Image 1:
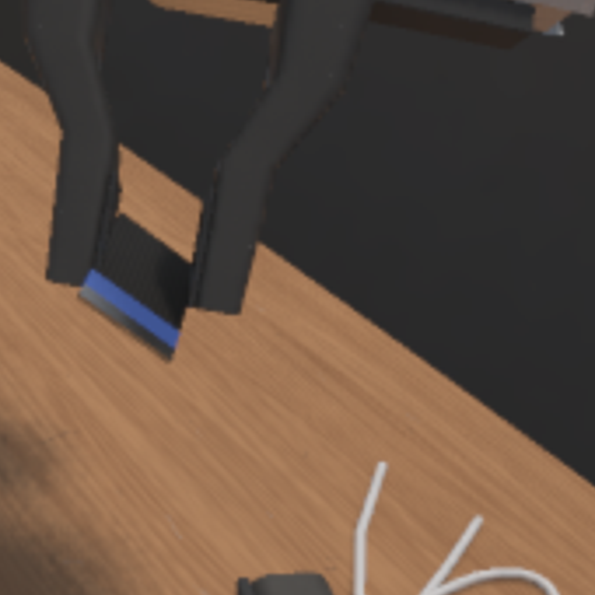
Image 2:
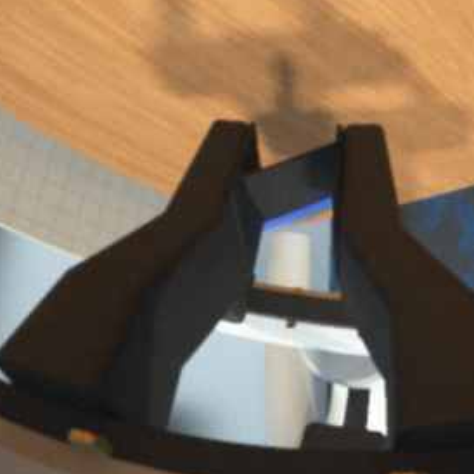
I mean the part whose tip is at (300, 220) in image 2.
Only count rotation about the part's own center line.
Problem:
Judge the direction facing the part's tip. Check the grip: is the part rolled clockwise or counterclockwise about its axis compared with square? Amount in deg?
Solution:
27° clockwise
